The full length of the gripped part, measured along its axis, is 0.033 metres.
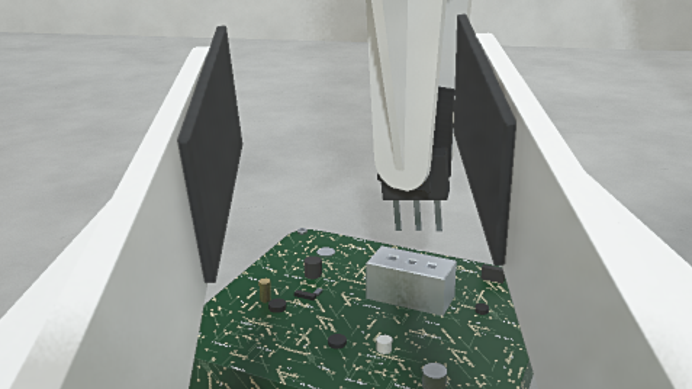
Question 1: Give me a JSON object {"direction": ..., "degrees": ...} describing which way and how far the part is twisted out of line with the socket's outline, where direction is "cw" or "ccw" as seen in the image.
{"direction": "ccw", "degrees": 11}
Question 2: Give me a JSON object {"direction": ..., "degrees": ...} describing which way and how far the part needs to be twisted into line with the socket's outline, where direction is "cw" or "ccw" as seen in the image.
{"direction": "cw", "degrees": 11}
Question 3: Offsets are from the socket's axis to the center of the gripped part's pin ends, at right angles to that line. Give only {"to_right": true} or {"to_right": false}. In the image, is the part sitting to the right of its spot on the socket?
{"to_right": true}
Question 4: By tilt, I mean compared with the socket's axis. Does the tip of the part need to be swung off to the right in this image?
No.
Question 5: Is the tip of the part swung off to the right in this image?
Yes.
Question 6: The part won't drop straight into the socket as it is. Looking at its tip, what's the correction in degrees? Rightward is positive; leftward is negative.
-6°
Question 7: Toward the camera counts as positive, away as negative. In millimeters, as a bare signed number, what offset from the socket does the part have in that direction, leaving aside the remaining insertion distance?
-8
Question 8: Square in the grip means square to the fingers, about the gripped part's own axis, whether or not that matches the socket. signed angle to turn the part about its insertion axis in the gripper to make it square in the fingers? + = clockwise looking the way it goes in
+19°
